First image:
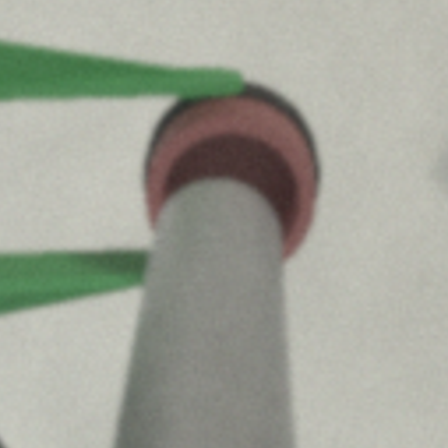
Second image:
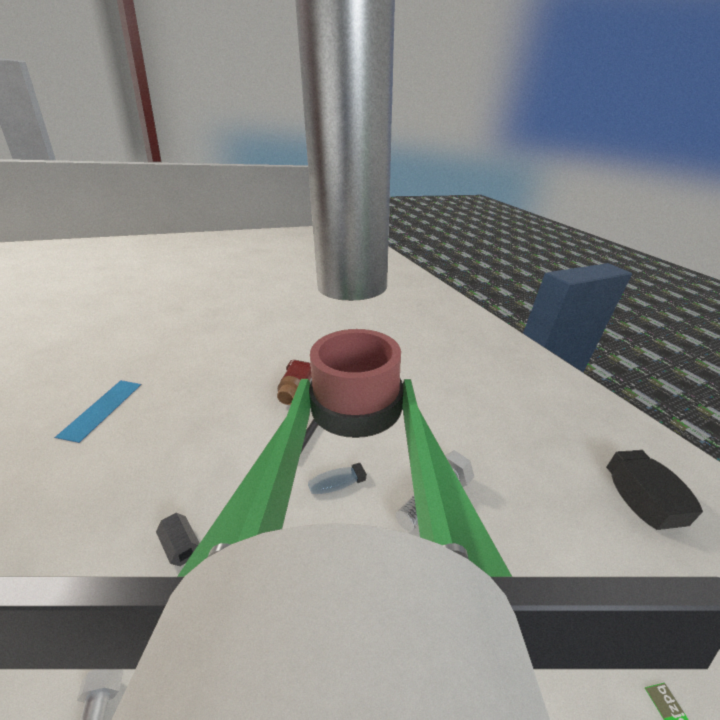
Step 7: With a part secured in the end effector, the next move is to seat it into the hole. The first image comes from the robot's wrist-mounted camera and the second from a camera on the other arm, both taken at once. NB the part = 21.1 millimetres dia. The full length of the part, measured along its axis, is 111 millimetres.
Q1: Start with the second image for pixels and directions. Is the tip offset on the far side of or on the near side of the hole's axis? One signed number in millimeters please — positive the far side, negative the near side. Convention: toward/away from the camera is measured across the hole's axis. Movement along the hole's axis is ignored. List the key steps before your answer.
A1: The second image: tip at (352, 285), hole at (355, 351)
The first image: tip at (217, 241), hole at (230, 201)
Let g be the gap along the axis, d the offset away from the second image's camera, and s the offset to the right in the second image
s ≈ -0.5 mm
In the second image it looks 19.8 mm out along the axis: 0.84 g + 0.54 d = 19.8
In the first image it looks -2.0 mm across the axis (right is positive): 1.0 d + 0.06 s = -2.0
Solving: g = 24.8 mm, d = -2.0 mm
Answer: -2.0
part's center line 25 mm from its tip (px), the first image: (214, 294)
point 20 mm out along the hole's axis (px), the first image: (229, 235)
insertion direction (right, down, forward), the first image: [0.04, -0.40, 0.92]
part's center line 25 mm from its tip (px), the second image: (350, 198)
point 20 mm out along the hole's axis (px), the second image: (354, 297)
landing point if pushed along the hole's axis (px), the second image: (354, 354)
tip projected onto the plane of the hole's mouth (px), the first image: (219, 198)
